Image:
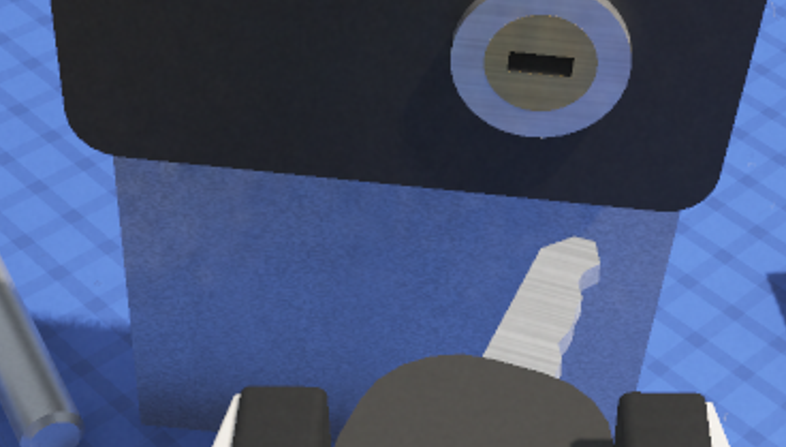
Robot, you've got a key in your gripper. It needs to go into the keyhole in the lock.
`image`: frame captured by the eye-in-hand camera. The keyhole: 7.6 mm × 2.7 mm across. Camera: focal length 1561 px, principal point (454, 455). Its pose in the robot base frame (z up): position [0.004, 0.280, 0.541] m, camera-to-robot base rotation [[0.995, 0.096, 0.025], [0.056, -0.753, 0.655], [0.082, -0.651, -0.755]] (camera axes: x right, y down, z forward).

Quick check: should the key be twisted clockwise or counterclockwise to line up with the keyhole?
clockwise
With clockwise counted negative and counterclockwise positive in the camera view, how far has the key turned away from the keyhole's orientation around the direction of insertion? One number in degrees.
+5°
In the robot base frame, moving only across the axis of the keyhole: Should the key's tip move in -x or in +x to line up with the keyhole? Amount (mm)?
-x, 4.9 mm
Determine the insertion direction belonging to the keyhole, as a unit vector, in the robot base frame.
[0.00, 1.00, 0.00]
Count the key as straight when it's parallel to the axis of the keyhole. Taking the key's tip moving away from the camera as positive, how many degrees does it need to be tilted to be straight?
-2°
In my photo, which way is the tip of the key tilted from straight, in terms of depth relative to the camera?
Away from the camera
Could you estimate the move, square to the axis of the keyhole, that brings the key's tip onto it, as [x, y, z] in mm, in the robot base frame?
[-4.9, 0.0, -1.9]
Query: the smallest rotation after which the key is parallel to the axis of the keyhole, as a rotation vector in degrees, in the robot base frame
[0, 0, 18]
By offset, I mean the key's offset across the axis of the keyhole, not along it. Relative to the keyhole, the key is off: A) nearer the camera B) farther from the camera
A
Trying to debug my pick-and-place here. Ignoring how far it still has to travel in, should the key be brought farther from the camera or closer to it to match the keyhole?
Farther
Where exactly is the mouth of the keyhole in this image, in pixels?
(540, 64)
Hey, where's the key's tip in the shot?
(583, 248)
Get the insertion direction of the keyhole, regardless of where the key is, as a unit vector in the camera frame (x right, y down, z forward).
[0.06, -0.75, 0.66]
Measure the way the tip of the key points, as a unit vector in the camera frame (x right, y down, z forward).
[0.36, -0.69, 0.63]
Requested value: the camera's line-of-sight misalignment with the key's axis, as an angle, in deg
42°
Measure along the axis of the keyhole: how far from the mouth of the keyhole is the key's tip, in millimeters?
33.5 mm
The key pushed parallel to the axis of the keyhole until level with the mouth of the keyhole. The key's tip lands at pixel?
(584, 54)
